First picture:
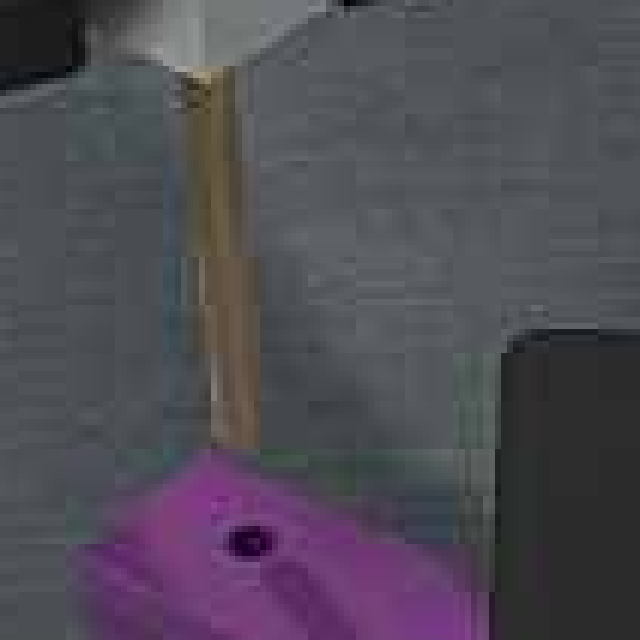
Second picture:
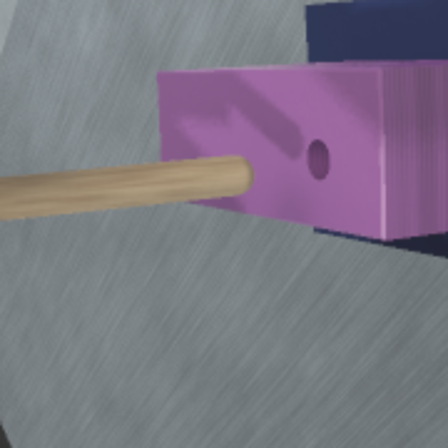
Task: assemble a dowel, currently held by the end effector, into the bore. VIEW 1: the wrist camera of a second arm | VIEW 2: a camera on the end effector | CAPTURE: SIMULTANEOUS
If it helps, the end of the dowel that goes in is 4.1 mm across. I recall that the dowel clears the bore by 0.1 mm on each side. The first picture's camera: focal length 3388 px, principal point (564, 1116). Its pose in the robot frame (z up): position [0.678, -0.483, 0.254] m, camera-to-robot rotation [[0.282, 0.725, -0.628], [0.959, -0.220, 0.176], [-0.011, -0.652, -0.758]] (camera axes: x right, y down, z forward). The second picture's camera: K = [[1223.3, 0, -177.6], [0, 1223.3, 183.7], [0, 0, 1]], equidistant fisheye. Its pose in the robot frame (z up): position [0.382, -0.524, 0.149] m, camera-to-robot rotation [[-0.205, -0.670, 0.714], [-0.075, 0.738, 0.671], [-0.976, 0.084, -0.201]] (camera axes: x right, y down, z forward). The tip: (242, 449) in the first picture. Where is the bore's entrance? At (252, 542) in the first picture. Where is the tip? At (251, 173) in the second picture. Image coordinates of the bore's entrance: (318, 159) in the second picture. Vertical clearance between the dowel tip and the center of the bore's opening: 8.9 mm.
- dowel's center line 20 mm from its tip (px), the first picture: (222, 241)
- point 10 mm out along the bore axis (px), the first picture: (241, 446)
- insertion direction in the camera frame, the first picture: [0.01, 0.65, 0.76]
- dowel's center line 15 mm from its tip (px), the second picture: (121, 186)
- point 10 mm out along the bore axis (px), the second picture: (239, 167)
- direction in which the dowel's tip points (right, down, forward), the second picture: [0.98, -0.09, 0.20]
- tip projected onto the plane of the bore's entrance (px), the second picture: (321, 166)
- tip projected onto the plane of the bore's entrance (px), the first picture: (251, 535)

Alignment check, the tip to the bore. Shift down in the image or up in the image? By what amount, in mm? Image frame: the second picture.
0.8 mm up

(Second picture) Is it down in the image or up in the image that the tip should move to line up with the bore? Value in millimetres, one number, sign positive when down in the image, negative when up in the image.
-0.8
